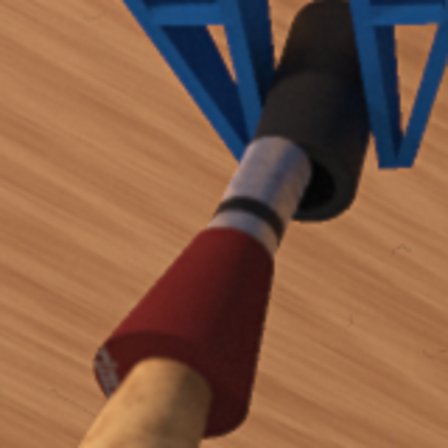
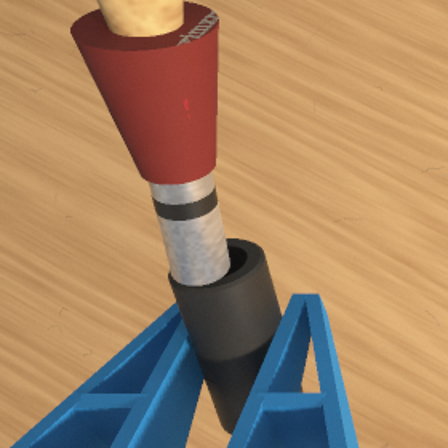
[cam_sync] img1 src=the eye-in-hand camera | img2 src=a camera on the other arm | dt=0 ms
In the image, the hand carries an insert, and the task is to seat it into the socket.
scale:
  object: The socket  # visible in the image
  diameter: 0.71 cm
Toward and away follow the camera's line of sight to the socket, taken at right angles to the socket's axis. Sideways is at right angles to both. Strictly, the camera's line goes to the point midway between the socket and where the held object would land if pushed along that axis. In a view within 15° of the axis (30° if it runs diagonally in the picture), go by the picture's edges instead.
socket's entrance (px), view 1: (299, 183)
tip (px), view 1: (279, 162)
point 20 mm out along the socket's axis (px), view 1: (256, 330)
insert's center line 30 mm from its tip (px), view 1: (167, 395)
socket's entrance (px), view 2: (216, 262)
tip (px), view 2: (201, 269)
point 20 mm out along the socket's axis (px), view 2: (167, 109)
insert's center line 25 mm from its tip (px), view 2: (155, 63)
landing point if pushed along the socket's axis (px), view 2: (206, 285)
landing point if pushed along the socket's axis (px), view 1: (284, 146)
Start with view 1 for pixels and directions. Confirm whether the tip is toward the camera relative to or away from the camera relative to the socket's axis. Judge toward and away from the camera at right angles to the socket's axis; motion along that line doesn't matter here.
toward
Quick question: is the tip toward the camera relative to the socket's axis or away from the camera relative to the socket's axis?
toward
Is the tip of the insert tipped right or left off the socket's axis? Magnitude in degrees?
right, 5 deg
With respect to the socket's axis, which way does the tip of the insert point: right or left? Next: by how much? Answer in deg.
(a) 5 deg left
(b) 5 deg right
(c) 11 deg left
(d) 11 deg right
b
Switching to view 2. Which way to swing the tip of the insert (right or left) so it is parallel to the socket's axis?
right
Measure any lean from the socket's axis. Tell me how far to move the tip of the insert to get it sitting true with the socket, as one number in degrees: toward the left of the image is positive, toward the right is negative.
-4°
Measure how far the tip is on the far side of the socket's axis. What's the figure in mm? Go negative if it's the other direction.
-4.2
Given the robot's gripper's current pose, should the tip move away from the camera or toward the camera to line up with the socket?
away
